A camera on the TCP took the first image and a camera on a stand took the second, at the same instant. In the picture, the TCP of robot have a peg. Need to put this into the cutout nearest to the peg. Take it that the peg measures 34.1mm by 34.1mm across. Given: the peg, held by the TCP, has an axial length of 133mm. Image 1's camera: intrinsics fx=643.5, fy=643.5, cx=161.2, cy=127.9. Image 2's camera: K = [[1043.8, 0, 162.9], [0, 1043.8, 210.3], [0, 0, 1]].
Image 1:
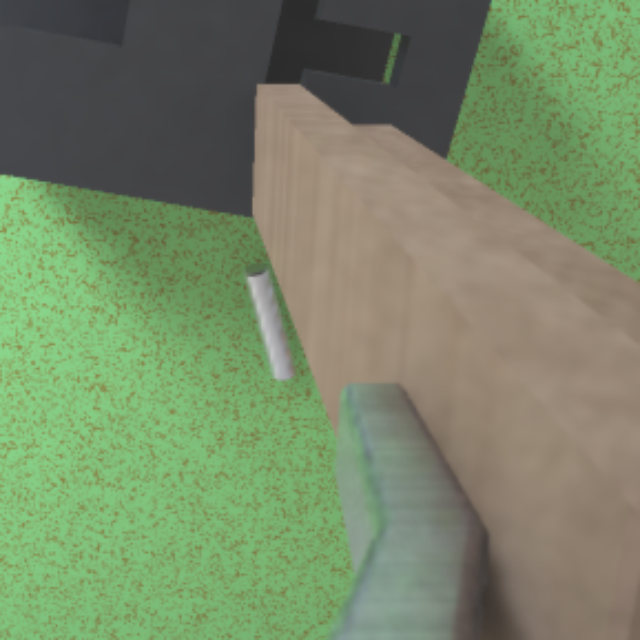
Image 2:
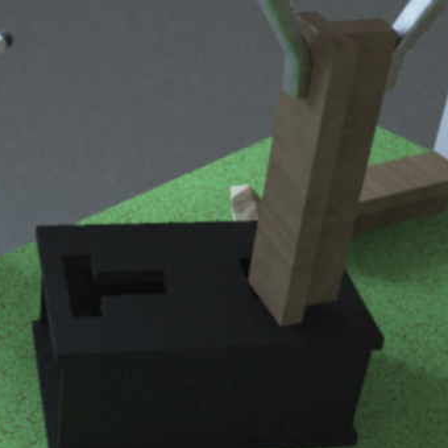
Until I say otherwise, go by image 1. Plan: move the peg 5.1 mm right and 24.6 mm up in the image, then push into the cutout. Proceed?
Not yet. Roll the peg 10° clockwise, as seen from its back end. Then make that move, and push it straight in.

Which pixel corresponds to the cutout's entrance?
[339, 50]

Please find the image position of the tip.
[320, 149]

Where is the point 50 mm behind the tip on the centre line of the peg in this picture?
[386, 220]

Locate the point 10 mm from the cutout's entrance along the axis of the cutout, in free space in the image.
[350, 54]

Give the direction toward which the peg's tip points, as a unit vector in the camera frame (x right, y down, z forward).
[0.01, -0.22, 0.98]

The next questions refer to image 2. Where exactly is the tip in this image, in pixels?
[297, 298]

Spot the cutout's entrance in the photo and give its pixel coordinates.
[280, 277]

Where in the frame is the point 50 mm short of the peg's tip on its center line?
[315, 206]

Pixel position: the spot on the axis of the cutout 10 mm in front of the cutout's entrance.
[283, 260]

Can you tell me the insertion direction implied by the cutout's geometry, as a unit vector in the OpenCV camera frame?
[-0.10, 0.84, 0.53]

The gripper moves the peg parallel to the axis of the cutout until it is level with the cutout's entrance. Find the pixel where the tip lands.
[294, 309]

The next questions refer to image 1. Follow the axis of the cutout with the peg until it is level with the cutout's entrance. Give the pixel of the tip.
[314, 143]
